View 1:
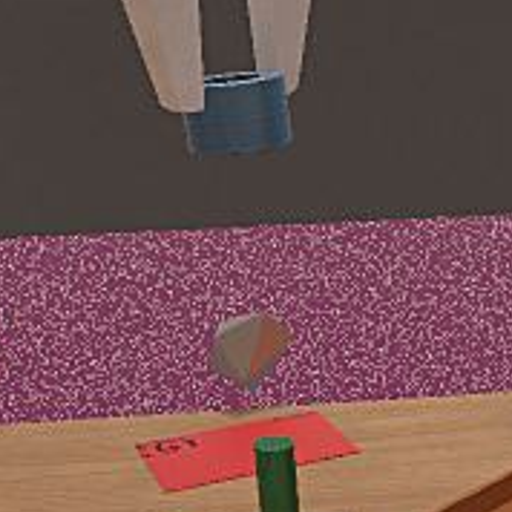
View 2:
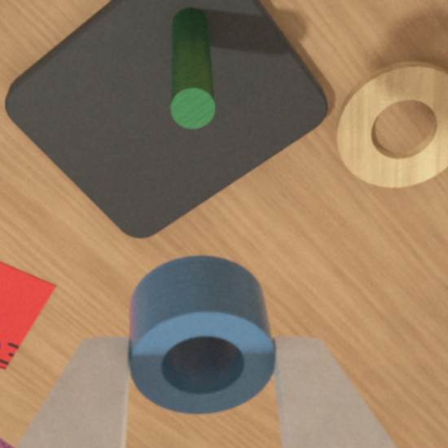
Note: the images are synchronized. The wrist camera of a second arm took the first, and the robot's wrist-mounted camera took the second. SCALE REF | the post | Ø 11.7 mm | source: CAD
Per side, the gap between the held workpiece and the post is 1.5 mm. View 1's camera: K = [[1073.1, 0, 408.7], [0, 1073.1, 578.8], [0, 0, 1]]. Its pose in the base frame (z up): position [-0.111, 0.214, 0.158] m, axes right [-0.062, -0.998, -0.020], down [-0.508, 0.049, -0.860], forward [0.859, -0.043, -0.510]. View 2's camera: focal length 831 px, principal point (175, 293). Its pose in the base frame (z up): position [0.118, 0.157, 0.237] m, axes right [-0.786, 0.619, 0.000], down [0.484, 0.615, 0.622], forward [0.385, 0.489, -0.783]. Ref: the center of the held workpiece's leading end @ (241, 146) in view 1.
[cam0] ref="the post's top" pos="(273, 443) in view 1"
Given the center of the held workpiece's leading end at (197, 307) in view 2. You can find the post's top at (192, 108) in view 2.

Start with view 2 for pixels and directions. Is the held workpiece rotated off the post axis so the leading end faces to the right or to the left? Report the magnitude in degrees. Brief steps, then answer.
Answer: Leading end at (197, 307)
10 mm back along its center line: (200, 344)
If it were straight, that would be at (198, 342)
The difference has a component of 2.5 px to the right
At about 5.54 px/mm, that's 2.5 / 5.54 = 0.5 mm
Its rear end leans asin(0.5 / 10) = 3° that way, so its leading end points to the left
Answer: 3° left
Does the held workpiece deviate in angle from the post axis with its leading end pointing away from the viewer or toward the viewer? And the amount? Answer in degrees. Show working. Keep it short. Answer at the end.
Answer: If it were straight, the held workpiece would be seen about 39° from end-on
It's seen about 42° from end-on
Its rear end leans 42 - 39 = 3° away from the viewer, so its leading end points toward the viewer
Answer: 3° toward
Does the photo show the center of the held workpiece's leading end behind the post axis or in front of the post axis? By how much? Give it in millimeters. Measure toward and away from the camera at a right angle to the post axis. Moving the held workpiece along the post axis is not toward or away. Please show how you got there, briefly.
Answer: View 2: leading end at (197, 307), post at (192, 108)
View 1: leading end at (241, 146), post at (273, 443)
Let g be the gap along the axis, d the offset away from view 2's camera, and s the offset to the right in view 2
s ≈ -0.5 mm
In view 2 it looks 36.8 mm out along the axis: 0.44 g + 0.9 d = 36.8
In view 1 it looks 74.0 mm out along the axis: 0.92 g + 0.25 d - 0.3 s = 74.0
Solving: g = 79.8 mm, d = 1.9 mm
Answer: 1.9 mm behind
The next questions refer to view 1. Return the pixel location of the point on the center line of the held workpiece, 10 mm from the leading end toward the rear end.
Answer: (234, 103)
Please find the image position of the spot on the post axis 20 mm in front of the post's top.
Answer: (267, 376)
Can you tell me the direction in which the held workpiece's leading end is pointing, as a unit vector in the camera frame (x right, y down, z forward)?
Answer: [0.09, 0.85, 0.52]
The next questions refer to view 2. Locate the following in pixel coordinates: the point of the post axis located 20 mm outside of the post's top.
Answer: (194, 145)
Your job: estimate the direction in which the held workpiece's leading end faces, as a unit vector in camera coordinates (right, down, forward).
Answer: [-0.05, -0.66, 0.75]
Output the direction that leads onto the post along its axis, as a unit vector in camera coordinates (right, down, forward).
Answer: [0.00, -0.62, 0.78]
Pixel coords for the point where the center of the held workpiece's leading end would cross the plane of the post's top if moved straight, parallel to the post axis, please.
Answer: (191, 116)
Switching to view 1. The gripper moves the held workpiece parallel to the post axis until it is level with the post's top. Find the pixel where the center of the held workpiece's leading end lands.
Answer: (269, 441)
